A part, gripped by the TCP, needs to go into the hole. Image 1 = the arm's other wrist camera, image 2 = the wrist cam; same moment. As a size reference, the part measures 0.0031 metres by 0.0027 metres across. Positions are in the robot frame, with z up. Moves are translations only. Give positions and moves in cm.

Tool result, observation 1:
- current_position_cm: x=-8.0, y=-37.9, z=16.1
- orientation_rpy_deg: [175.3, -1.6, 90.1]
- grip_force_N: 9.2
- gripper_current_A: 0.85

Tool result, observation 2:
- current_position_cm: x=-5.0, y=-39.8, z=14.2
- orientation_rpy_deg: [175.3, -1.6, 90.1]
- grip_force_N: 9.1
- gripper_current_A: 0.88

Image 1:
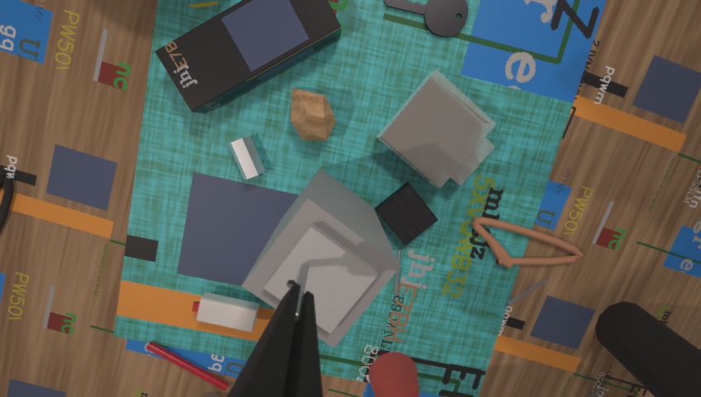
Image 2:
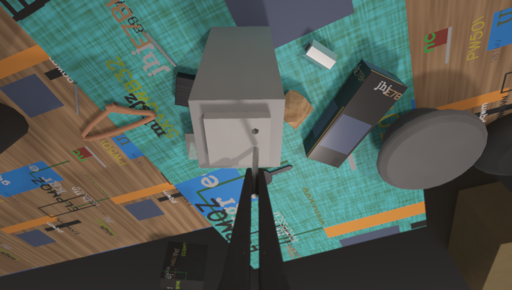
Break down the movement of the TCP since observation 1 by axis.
x=3.0, y=-1.9, z=-1.9

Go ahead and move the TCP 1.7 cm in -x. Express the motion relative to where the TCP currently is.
x=-1.7, y=0.0, z=0.0
